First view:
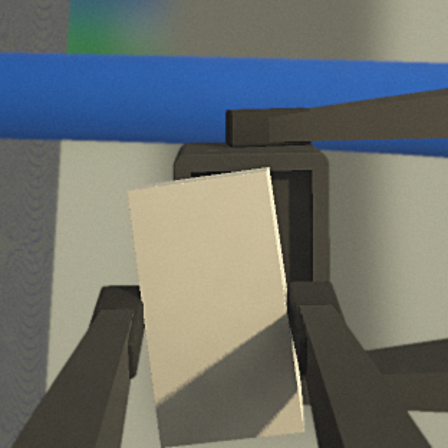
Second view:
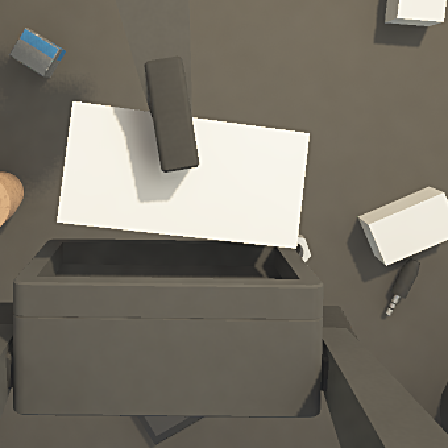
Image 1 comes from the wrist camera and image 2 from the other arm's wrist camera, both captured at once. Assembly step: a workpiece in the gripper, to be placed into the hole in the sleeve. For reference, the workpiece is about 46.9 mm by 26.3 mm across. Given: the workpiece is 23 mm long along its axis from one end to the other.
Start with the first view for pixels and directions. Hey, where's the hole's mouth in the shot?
(252,277)

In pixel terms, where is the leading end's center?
(224,283)

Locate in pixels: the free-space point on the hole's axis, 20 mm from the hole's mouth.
(258,308)

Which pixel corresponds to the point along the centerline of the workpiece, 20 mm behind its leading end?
(215,305)

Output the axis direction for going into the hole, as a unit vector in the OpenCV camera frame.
[-0.02, -0.05, 1.00]

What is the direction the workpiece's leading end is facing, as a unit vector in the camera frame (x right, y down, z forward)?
[0.09, 0.06, 0.99]

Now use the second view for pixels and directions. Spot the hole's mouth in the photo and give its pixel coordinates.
(168,258)

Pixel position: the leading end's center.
(170,227)

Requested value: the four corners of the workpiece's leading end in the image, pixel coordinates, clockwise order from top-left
(61,210), (259,232), (296,248), (56,222)

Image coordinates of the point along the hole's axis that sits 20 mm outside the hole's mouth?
(169,160)

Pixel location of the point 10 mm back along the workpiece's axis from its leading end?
(176,181)

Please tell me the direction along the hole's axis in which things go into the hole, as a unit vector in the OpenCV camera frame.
[-0.01, 1.00, 0.05]

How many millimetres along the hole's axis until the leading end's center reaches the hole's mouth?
5.0 mm

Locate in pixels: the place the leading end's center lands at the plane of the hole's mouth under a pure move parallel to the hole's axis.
(170,251)

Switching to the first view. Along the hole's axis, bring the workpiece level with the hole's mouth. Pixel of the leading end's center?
(224,276)

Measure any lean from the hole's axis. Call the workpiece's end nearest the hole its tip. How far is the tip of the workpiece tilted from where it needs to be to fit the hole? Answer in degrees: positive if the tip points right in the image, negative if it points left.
+5.2°

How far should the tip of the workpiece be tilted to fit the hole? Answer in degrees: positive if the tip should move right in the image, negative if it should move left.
-5.2°

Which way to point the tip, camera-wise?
Toward the camera.

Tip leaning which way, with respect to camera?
Away from the camera.

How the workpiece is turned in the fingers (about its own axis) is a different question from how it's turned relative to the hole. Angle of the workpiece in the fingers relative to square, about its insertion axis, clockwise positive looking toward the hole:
-7.3°

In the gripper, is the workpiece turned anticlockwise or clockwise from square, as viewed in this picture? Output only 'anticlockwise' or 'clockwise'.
anticlockwise

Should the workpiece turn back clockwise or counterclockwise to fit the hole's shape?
clockwise

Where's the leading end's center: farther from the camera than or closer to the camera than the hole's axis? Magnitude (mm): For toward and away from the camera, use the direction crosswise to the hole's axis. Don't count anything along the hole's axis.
Closer, 1.0 mm

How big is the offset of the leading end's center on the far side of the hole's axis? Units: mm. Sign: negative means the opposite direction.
-1.0
